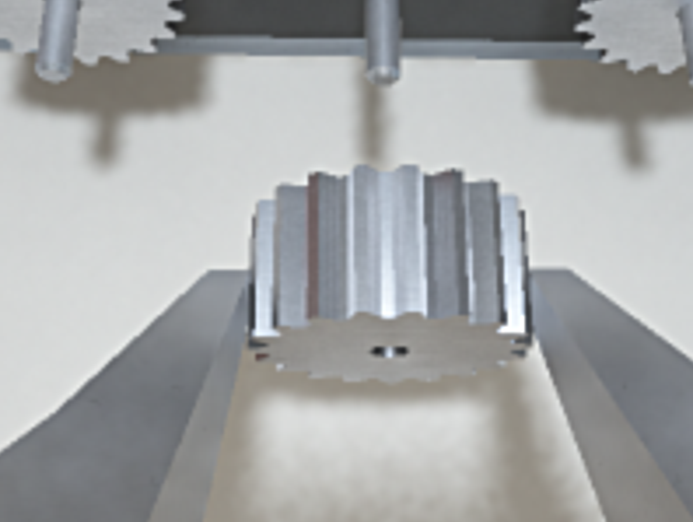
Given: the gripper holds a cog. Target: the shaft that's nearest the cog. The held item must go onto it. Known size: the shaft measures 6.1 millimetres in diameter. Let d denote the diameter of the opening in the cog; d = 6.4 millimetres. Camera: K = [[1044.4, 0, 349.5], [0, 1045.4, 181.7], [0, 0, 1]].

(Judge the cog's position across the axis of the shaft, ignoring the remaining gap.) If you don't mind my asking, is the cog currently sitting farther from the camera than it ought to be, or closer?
closer
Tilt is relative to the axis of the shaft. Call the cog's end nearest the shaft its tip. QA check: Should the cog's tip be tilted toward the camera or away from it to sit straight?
The tip should be tilted 2° away from the camera.
